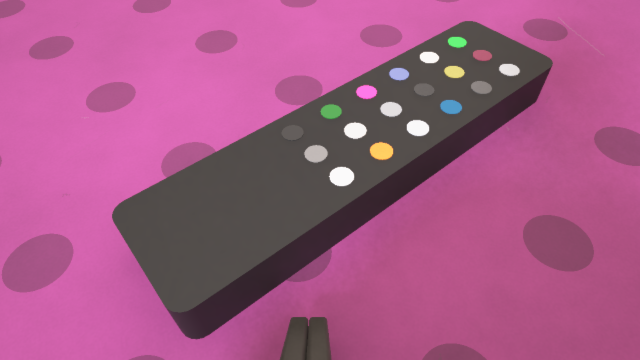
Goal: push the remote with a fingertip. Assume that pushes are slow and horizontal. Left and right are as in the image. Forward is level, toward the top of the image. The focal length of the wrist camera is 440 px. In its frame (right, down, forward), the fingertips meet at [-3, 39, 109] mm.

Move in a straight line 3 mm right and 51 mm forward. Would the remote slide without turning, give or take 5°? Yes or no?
No

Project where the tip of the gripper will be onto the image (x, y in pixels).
[320, 181]

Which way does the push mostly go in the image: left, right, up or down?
up

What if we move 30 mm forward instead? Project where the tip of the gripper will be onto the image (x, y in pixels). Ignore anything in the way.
[310, 234]
